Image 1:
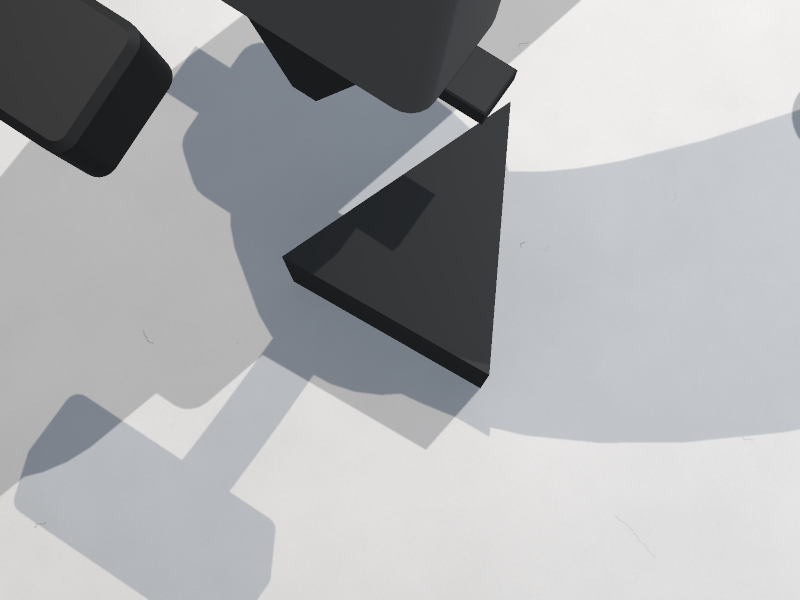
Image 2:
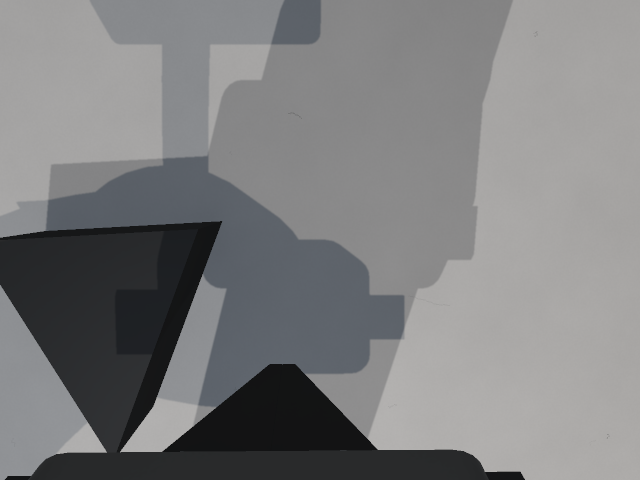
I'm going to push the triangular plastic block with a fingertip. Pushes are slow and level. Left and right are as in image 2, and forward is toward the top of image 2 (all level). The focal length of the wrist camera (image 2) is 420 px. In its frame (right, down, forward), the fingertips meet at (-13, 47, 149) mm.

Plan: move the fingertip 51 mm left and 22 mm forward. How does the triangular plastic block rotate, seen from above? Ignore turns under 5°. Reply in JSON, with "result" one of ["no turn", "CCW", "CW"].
{"result": "no turn"}
